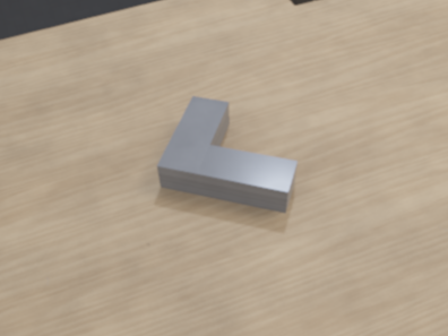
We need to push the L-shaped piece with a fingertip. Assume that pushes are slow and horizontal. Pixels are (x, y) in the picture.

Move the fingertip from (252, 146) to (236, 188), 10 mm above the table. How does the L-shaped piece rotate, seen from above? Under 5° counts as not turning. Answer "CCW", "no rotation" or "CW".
CW
